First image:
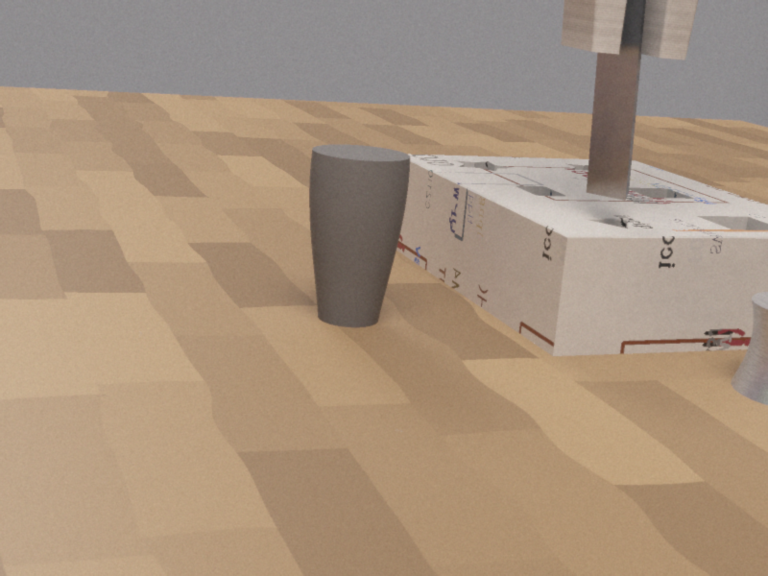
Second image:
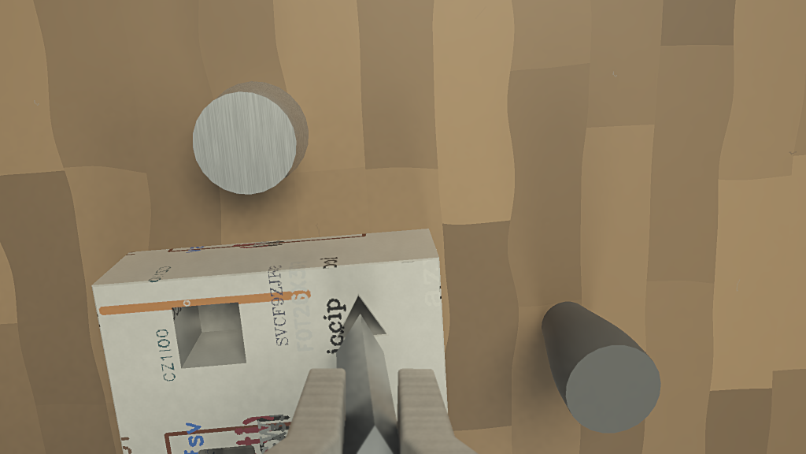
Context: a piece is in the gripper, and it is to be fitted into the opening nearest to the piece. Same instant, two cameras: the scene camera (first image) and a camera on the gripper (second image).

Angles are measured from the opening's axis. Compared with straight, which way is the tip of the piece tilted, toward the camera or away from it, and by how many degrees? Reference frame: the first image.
Away from the camera, 2°
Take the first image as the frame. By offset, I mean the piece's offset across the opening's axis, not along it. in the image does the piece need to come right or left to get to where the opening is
right
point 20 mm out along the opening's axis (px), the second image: [360, 350]
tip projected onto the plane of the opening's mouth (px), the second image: [360, 329]
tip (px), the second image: [360, 339]
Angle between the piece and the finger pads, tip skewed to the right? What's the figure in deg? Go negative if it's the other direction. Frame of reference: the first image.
4
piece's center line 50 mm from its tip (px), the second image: [370, 428]
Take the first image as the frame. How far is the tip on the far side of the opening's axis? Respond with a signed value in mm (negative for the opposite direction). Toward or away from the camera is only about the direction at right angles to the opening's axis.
1.8
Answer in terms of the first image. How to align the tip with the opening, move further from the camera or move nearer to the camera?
nearer
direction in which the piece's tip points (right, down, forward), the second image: [-0.11, -0.24, 0.96]
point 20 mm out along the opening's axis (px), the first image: [621, 154]
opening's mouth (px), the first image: [612, 221]
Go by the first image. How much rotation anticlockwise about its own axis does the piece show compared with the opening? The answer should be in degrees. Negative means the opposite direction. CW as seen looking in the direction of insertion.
-5
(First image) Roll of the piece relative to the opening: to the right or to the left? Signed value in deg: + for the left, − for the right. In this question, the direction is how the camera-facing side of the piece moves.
5
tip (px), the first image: [613, 194]
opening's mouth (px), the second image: [360, 323]
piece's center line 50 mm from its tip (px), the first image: [628, 21]
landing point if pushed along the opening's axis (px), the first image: [610, 220]
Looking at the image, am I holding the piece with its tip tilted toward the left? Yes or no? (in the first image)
No
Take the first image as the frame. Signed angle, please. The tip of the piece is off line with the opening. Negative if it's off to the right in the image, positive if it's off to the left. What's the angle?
-3°
